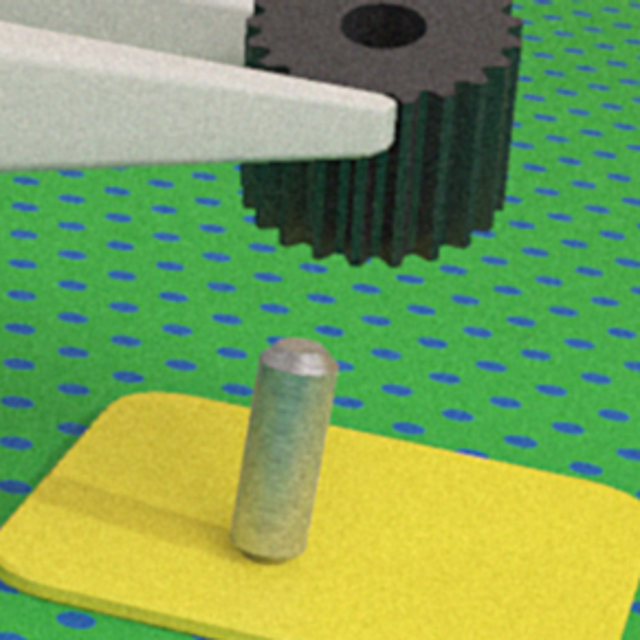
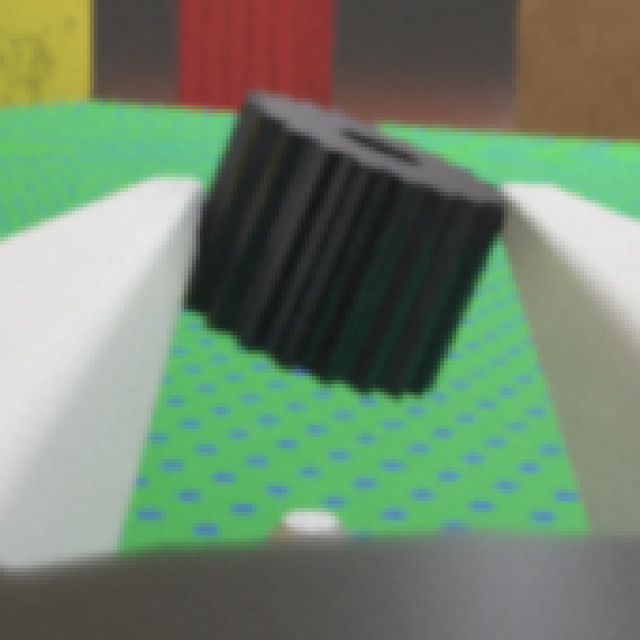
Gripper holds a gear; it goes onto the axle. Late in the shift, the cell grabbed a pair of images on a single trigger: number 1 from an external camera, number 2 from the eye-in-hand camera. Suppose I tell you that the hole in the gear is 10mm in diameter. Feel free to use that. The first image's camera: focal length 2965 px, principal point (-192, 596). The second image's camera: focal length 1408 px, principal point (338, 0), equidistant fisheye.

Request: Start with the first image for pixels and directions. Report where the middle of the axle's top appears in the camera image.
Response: (301, 346)
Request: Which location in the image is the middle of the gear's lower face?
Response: (371, 189)
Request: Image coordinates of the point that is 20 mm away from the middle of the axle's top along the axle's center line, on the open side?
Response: (328, 190)
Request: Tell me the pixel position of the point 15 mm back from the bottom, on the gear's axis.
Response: (379, 83)
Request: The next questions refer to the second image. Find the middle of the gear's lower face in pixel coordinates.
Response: (303, 333)
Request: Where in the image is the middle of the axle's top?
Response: (310, 520)
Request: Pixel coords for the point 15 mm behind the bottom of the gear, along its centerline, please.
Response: (353, 212)
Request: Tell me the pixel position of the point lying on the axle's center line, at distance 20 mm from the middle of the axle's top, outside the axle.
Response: (314, 350)
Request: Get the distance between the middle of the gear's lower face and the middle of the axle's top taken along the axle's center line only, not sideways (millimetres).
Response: 20.7
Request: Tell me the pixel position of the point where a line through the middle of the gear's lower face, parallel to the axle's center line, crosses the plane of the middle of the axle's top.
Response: (299, 504)
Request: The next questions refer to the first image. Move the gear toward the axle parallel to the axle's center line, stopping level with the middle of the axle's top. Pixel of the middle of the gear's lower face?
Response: (342, 351)
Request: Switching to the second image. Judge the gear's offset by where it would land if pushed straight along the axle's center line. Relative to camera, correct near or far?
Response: Near
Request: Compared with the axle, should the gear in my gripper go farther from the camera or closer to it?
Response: It should go closer to the camera.
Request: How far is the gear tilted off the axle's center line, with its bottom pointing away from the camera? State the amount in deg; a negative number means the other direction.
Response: +2.5
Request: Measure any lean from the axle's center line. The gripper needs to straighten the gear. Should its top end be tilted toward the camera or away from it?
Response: away
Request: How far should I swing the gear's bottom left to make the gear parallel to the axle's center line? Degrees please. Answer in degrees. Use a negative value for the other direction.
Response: -20.5
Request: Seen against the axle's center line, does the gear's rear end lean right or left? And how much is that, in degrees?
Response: 20.5° right
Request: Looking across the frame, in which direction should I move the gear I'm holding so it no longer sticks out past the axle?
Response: To the right.
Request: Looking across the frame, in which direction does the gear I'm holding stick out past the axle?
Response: To the left.
